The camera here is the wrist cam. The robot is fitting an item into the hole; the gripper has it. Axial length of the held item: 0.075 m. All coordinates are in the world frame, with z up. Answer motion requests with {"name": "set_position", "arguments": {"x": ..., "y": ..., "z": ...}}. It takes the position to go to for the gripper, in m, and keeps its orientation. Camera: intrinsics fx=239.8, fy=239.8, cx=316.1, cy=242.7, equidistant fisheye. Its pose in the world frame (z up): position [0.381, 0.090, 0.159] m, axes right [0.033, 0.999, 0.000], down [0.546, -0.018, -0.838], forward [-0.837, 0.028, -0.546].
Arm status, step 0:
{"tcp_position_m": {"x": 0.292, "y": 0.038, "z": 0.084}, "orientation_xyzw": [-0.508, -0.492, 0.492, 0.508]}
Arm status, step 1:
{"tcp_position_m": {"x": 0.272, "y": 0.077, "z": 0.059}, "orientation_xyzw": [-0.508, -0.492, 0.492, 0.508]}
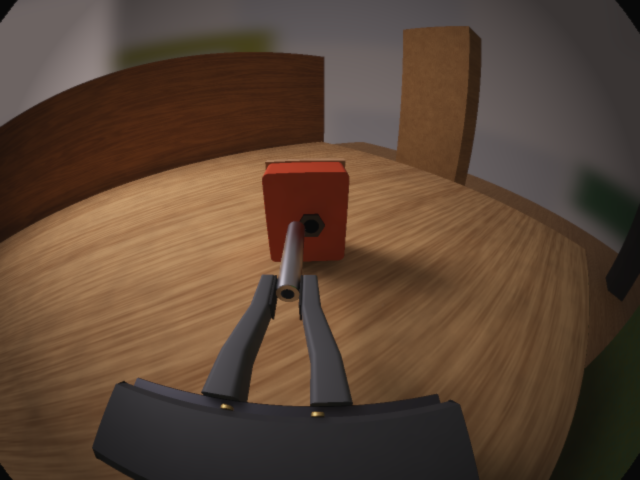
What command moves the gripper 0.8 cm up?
{"name": "set_position", "arguments": {"x": 0.272, "y": 0.077, "z": 0.067}}

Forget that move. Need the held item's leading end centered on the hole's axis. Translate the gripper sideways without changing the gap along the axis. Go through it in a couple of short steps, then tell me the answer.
Now at {"x": 0.272, "y": 0.077, "z": 0.059}
Move by {"x": 0.000, "y": 0.013, "z": -0.010}
x: 0.272 + 0.000 = 0.272
y: 0.077 + 0.013 = 0.090
z: 0.059 - 0.010 = 0.049
So: {"name": "set_position", "arguments": {"x": 0.272, "y": 0.090, "z": 0.049}}
